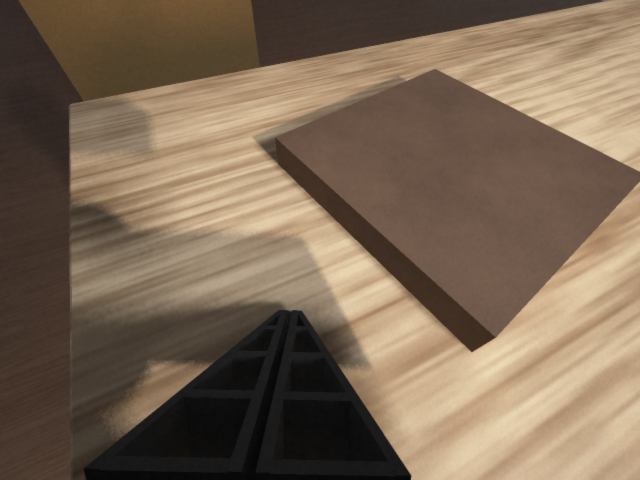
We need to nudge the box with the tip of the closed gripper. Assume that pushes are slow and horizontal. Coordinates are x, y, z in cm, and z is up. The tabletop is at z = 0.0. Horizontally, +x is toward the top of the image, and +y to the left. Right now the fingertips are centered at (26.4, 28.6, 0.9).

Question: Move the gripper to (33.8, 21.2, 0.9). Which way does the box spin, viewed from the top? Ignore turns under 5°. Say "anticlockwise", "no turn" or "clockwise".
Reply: no turn
